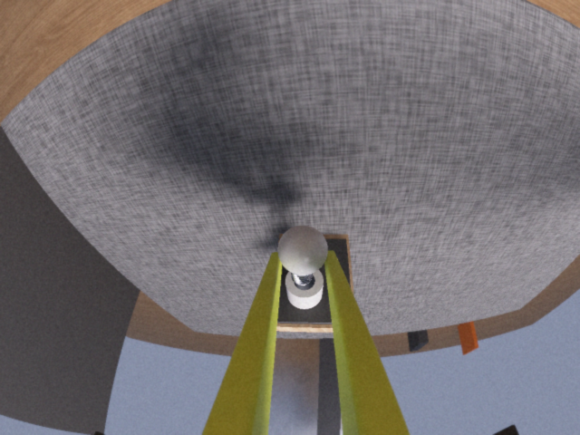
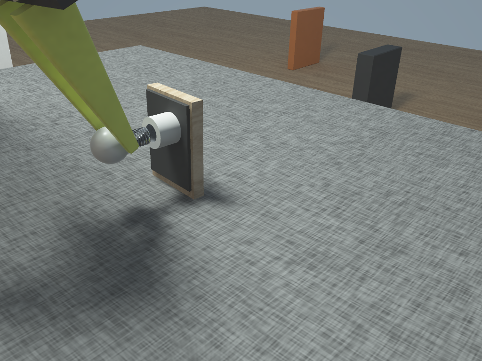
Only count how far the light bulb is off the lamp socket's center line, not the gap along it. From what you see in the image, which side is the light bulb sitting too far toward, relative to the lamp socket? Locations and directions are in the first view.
The left

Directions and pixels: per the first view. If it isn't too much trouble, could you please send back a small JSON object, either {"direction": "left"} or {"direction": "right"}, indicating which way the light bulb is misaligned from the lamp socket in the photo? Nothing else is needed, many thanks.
{"direction": "left"}

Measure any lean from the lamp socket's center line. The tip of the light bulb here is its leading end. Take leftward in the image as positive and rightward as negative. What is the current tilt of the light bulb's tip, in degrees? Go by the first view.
2.2°

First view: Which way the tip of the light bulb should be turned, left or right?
It should be turned to the right.

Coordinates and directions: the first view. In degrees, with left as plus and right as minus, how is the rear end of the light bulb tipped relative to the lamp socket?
-2.2°
